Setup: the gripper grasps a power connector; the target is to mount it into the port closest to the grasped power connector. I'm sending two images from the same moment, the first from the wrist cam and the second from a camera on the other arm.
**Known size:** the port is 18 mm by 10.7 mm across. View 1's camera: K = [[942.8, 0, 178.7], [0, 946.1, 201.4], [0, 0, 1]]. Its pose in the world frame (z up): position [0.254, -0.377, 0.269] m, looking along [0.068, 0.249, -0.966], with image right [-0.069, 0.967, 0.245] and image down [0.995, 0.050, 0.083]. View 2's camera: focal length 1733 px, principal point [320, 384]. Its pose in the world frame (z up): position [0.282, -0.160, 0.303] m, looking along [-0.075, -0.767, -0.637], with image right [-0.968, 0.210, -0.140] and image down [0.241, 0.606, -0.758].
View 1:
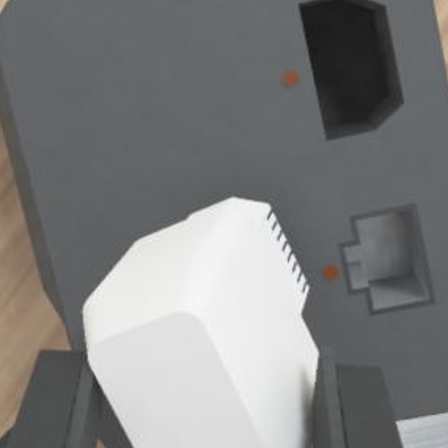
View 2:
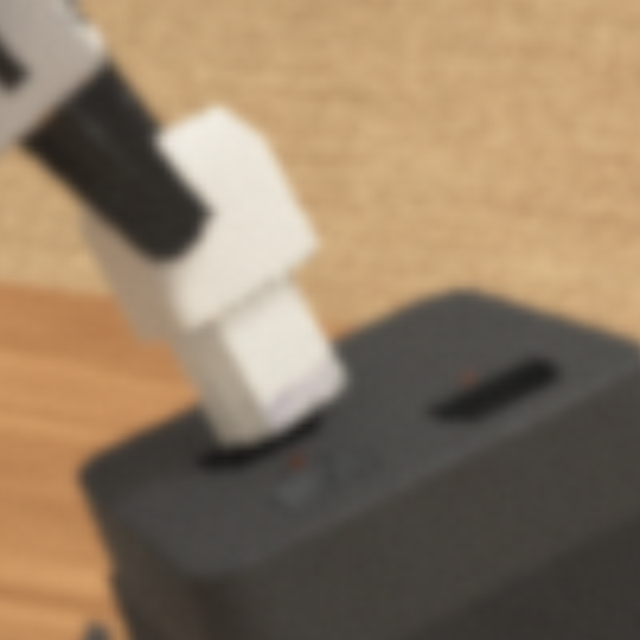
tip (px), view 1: [254, 259]
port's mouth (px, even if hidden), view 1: [244, 289]
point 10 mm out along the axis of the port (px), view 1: [241, 309]
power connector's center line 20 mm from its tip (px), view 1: [223, 323]
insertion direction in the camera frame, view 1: [0.11, -0.17, 0.98]
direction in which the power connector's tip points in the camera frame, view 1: [0.24, -0.30, 0.92]
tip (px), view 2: [291, 409]
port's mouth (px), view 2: [263, 441]
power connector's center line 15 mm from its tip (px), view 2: [238, 312]
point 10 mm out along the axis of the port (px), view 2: [239, 375]
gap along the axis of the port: 3.3 mm
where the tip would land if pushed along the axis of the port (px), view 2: [299, 431]
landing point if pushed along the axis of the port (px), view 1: [254, 253]
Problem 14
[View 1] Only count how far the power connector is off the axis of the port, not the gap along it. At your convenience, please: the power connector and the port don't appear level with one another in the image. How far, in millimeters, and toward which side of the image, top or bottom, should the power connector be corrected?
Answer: Toward the bottom, 5.0 mm
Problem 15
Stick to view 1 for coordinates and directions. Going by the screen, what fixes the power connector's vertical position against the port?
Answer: Bring it lower
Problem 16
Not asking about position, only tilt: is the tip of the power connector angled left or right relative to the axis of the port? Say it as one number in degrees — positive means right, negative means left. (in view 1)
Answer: 8
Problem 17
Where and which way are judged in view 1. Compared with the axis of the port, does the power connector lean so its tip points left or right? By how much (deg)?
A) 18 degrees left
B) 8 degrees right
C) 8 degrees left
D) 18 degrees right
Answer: B
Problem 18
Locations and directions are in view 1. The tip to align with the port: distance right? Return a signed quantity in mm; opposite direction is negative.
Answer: -1.3
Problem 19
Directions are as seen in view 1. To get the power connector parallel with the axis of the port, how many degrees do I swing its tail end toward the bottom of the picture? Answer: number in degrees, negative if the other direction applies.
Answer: -8
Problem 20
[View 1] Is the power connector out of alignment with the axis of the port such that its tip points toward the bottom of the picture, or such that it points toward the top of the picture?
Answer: up
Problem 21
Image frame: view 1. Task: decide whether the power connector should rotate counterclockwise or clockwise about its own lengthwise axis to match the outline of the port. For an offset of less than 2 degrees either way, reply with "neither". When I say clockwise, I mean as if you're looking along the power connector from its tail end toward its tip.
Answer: clockwise
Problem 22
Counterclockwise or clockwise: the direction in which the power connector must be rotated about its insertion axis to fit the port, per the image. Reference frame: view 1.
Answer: clockwise
